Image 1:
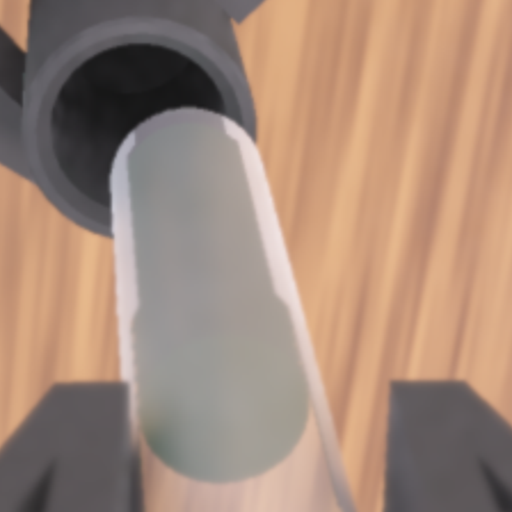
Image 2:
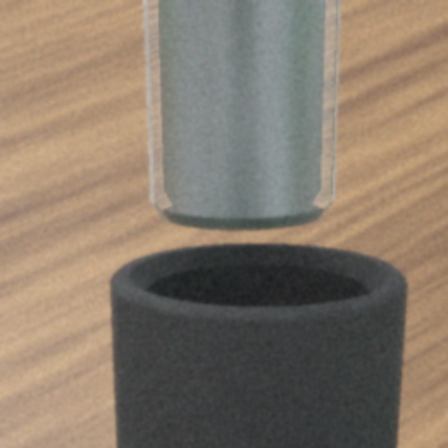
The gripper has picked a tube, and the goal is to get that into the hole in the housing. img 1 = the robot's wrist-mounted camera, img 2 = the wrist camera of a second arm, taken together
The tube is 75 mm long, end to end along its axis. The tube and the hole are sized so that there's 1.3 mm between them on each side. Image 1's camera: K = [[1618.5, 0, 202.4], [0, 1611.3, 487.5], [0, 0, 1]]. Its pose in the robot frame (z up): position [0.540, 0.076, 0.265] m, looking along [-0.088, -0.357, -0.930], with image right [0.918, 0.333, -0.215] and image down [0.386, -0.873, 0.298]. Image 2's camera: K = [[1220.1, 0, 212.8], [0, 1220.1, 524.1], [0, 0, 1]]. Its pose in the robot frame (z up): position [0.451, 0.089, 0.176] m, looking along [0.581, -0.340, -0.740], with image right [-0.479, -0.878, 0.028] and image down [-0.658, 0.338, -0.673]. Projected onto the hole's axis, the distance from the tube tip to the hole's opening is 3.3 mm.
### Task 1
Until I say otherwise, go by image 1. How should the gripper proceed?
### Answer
Move the tube 4 mm to the left and 3 mm nearer to the camera. Then push it straight in.
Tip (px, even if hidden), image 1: (186, 177)
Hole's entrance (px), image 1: (140, 135)
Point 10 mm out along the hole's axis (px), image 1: (144, 179)
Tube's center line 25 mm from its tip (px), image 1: (207, 303)
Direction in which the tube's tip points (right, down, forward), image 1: [-0.07, -0.54, 0.84]
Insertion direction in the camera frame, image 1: [-0.07, -0.55, 0.83]
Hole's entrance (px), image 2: (258, 273)
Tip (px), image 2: (242, 212)
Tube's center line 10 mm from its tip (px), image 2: (242, 65)
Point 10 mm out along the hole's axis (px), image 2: (260, 124)
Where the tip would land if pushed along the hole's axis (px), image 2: (242, 258)
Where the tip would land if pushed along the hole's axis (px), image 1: (184, 163)
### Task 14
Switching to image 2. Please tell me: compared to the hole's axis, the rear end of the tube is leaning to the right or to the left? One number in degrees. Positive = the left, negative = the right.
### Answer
0.5
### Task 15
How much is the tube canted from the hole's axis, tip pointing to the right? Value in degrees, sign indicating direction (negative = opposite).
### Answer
0.5
